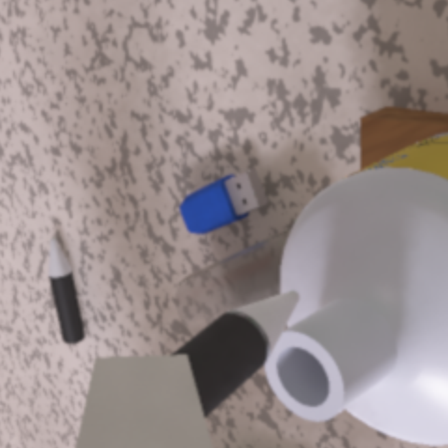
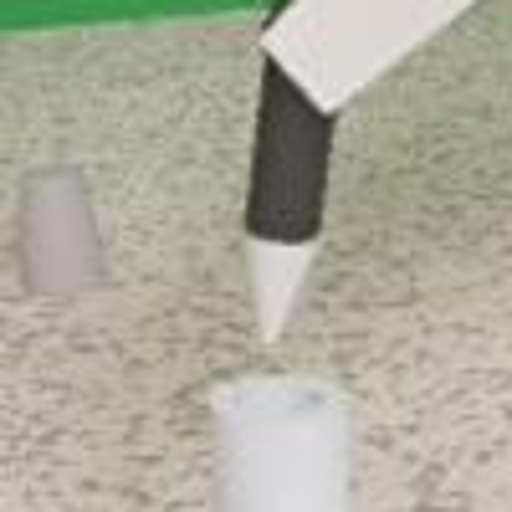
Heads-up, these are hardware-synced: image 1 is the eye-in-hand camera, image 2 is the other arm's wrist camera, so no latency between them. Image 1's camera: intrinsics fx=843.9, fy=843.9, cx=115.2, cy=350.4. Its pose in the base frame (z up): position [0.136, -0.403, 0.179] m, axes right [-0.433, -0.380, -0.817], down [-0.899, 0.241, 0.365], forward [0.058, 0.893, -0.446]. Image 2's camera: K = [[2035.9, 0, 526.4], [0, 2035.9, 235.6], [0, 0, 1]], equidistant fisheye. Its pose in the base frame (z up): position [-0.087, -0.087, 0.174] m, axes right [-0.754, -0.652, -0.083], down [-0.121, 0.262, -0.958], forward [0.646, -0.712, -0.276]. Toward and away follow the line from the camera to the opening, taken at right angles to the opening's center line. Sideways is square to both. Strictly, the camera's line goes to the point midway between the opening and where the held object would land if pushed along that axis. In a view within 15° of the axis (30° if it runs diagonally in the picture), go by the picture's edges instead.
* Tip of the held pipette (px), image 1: x=294, y=296
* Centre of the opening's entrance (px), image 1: x=302, y=377
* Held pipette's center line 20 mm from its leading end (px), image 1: x=233, y=347
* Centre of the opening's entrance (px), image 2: x=278, y=398
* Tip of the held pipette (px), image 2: x=268, y=340
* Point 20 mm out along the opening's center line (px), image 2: x=277, y=263
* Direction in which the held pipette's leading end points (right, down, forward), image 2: [-0.15, 0.94, 0.29]
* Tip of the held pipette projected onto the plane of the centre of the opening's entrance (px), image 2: x=268, y=356
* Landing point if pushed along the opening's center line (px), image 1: x=303, y=291
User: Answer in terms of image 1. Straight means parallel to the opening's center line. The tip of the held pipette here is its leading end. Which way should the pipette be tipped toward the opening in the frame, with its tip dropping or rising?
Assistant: dropping
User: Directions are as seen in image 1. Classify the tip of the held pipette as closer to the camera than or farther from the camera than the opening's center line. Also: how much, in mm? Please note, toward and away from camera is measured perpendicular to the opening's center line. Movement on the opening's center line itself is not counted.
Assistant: 13 mm closer
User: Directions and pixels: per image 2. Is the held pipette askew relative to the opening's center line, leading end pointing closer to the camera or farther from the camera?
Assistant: Farther
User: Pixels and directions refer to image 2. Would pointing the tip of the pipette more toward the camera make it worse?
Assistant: No
